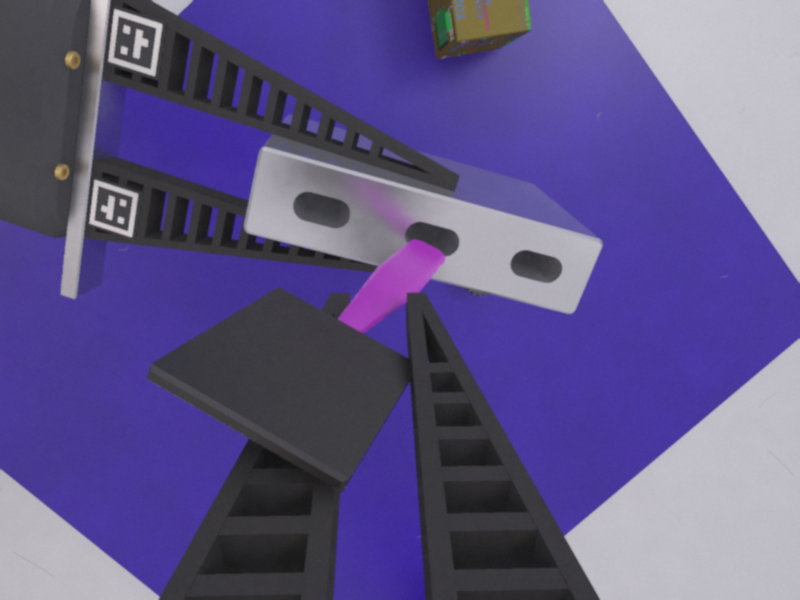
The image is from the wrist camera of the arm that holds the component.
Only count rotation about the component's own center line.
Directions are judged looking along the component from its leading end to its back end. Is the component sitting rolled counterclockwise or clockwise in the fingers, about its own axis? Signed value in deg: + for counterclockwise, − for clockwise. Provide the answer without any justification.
25
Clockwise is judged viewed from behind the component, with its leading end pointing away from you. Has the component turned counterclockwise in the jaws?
No
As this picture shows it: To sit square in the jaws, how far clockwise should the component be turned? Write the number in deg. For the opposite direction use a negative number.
-25
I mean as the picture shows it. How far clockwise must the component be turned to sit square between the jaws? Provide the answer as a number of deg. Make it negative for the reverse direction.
-25
